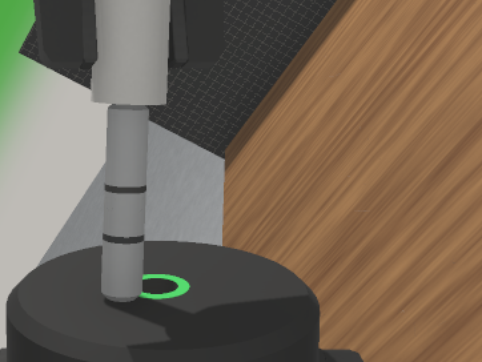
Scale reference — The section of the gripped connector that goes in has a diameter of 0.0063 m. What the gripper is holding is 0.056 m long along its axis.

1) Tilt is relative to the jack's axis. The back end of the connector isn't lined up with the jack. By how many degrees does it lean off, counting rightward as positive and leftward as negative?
+2°
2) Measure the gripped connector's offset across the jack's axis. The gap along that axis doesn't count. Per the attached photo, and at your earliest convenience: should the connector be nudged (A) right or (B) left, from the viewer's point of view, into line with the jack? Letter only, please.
A
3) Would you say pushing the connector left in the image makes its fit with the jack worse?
Yes
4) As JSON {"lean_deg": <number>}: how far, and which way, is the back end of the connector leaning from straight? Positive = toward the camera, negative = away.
{"lean_deg": -5}
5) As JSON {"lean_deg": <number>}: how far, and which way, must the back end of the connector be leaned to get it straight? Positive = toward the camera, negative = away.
{"lean_deg": 5}
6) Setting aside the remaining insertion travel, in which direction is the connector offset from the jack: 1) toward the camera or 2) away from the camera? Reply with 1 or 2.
1
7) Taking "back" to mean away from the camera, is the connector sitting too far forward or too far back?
too far forward
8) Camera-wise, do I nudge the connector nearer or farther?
farther
